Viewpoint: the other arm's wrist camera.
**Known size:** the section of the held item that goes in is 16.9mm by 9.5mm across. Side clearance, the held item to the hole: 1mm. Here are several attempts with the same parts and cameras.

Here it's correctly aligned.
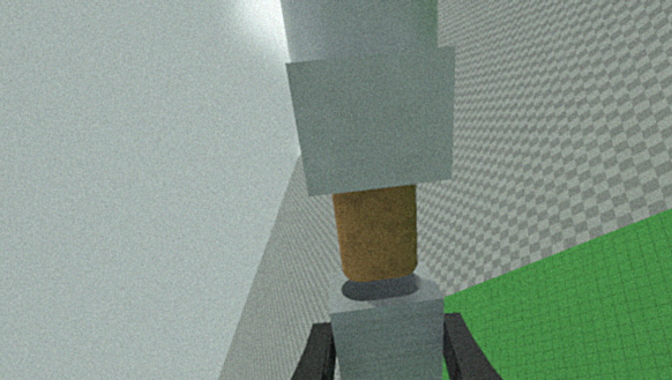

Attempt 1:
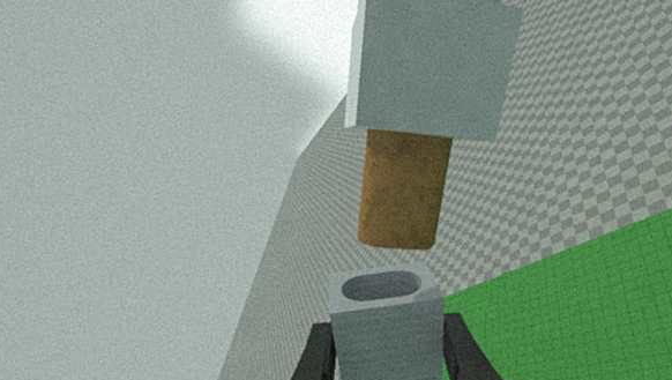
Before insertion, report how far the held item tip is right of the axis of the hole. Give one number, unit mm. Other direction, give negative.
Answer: 3.7
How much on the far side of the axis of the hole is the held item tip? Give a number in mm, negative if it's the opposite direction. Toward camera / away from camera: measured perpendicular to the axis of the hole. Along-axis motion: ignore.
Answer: 0.2
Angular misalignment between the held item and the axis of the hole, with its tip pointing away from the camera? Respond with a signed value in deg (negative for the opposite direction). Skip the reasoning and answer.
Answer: -10
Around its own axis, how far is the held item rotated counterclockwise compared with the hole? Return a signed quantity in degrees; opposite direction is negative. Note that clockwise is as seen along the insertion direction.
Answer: 2
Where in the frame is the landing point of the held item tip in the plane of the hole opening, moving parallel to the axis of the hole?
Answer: (397, 283)
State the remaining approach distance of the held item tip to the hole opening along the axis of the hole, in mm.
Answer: 10.3 mm

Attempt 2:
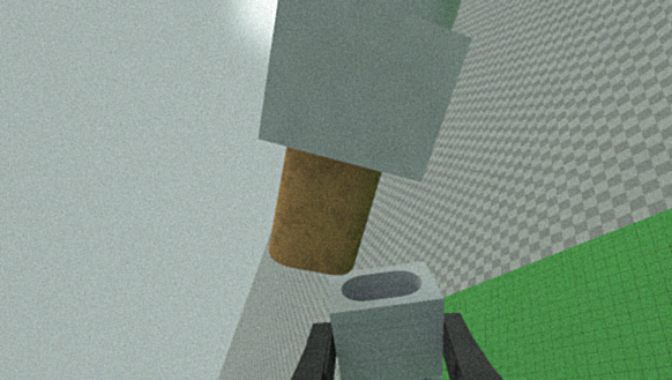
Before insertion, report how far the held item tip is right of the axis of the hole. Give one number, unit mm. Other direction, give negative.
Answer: -14.1
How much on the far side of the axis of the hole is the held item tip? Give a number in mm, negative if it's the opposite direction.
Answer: -6.4
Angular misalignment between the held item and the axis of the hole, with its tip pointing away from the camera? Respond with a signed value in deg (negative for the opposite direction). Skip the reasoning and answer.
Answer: -1
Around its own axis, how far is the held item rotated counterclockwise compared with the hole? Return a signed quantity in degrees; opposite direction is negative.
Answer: 2
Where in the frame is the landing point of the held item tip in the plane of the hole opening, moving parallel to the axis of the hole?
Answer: (320, 309)
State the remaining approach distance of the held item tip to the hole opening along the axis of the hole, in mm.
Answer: 11.8 mm

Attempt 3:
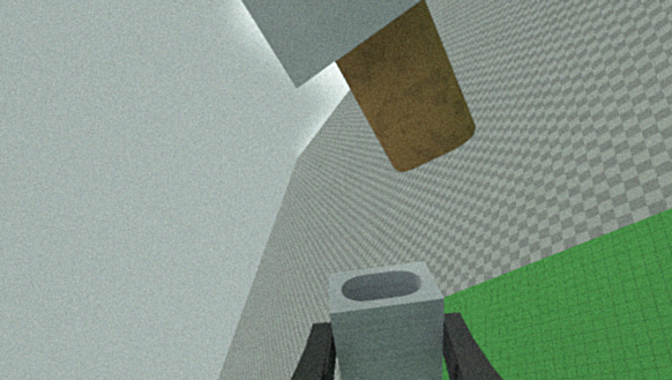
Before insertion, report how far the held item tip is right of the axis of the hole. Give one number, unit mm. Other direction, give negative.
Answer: 12.0
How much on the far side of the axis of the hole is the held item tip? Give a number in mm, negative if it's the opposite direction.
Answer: 2.0
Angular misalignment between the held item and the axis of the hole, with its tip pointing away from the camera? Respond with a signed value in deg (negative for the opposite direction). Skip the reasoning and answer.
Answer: 5
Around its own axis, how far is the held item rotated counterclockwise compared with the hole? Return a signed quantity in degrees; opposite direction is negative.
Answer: -21
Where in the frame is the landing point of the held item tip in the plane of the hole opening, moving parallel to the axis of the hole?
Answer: (433, 278)
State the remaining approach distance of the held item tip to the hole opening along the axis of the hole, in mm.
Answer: 28.7 mm

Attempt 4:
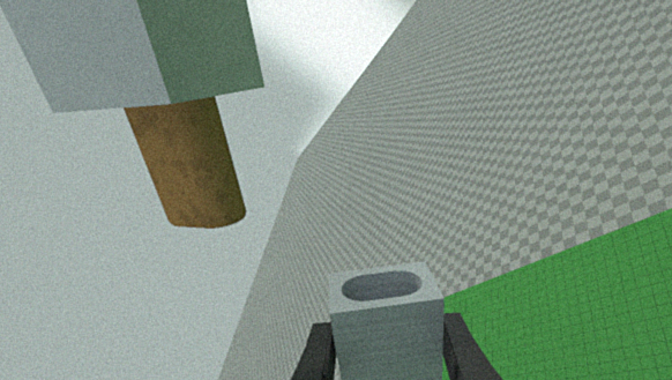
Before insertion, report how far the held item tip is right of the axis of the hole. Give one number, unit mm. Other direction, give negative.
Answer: -33.5
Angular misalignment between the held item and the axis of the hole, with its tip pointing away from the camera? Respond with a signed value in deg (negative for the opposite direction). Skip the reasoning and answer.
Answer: 1
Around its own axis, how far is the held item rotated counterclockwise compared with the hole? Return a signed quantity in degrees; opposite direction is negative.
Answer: -25
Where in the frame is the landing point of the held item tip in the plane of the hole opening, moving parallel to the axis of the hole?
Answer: (235, 299)
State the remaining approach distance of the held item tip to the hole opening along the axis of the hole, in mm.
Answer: 20.0 mm

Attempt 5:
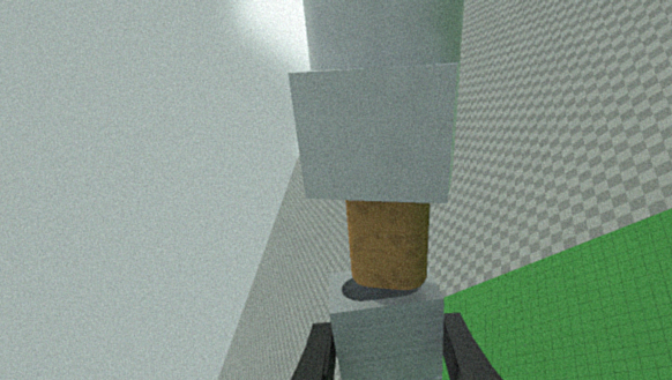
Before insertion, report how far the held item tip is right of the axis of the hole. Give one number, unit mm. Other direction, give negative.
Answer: 1.8
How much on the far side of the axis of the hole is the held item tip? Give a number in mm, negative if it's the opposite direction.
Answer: -1.2
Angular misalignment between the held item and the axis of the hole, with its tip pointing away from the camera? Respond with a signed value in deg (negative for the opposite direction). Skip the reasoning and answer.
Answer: 1
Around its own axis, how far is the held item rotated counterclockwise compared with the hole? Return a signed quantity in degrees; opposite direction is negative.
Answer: -20
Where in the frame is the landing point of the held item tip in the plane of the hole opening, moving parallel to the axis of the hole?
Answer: (389, 287)
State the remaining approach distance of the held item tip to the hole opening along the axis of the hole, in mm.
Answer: 2.6 mm
